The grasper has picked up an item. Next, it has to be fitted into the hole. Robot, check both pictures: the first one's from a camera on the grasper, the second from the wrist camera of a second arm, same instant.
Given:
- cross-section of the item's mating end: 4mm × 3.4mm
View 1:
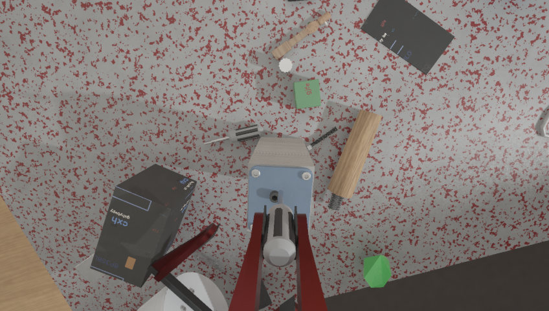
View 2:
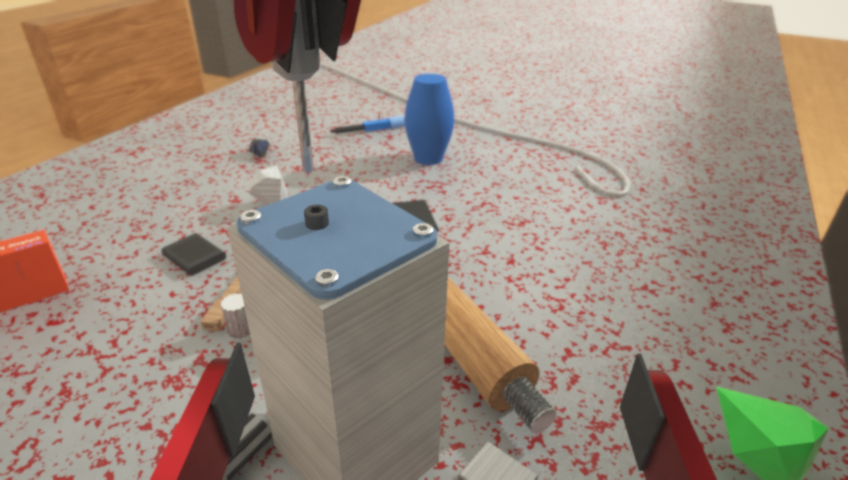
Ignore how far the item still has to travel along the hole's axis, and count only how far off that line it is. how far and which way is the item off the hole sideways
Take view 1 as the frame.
4.4 mm right
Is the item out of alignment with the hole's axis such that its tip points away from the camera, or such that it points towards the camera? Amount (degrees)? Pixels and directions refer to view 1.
0 degrees
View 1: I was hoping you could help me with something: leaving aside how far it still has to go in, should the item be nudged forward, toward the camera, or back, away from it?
back
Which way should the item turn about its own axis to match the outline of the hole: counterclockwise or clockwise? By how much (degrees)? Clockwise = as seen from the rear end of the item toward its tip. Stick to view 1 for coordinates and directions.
Unclear from this view: somewhere between 17 degrees clockwise and 13 degrees counterclockwise. A closer look or another angle would help.
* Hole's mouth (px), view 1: [274, 198]
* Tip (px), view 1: [280, 192]
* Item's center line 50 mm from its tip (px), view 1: [280, 227]
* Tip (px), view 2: [308, 170]
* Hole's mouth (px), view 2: [315, 209]
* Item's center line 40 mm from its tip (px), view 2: [295, 55]
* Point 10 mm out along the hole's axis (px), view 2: [312, 184]
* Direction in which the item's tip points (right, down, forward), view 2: [-0.02, 0.82, 0.57]
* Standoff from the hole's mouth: 10.1 mm
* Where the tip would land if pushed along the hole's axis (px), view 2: [311, 195]
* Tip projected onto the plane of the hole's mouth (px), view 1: [280, 187]
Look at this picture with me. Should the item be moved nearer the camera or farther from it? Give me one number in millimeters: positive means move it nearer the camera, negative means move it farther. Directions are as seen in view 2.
+10.3 mm
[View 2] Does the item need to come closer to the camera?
Yes.
